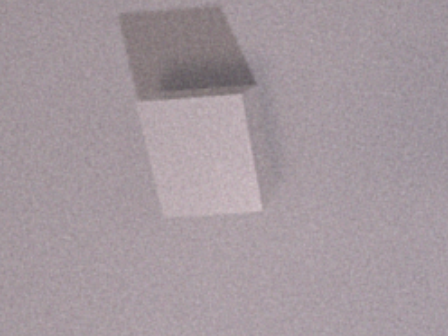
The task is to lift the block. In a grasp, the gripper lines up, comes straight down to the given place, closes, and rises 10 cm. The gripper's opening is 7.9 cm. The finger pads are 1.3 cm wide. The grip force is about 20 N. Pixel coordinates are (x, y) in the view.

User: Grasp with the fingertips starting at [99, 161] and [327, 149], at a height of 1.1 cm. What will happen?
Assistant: It's held firmly, and lifts cleanly.
